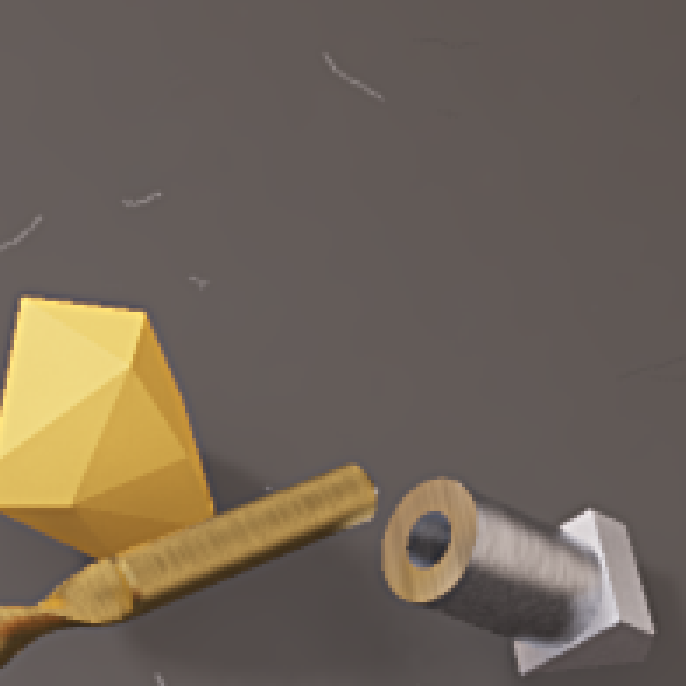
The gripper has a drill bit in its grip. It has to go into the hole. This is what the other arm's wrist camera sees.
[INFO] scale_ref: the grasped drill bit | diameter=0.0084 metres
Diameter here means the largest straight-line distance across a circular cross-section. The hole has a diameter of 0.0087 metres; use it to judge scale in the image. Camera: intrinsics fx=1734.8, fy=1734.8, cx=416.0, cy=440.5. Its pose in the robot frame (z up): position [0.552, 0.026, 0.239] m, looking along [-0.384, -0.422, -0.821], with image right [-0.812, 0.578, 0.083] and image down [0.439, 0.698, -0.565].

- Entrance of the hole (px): (429, 539)
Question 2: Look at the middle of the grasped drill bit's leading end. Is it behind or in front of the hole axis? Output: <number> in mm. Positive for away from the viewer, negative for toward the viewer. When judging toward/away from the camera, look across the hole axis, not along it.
3.2
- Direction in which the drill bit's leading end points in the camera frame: [0.75, -0.29, 0.60]
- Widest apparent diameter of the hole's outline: 61 px
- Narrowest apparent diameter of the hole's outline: 42 px
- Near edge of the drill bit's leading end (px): (376, 495)
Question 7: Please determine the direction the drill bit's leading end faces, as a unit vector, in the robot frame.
[-0.97, -0.03, -0.26]
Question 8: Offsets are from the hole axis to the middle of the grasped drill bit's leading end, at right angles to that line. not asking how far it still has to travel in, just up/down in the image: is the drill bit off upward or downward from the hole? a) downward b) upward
b
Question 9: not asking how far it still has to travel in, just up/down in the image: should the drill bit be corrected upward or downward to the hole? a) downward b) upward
a
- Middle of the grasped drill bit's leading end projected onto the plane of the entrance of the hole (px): (422, 515)
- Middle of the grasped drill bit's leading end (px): (361, 490)
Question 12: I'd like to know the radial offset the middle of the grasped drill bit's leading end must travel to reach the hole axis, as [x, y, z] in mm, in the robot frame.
[1.6, 3.9, 0.3]
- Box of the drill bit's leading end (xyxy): [346, 467, 377, 512]
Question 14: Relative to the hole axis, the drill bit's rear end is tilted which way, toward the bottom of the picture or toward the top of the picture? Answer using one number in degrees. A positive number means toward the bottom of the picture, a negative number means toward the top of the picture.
36
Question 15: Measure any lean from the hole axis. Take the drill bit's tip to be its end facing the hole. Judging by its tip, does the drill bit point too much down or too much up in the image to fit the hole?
up
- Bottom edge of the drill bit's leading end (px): (363, 512)
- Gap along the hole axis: 12.7 mm
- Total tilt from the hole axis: 36 degrees
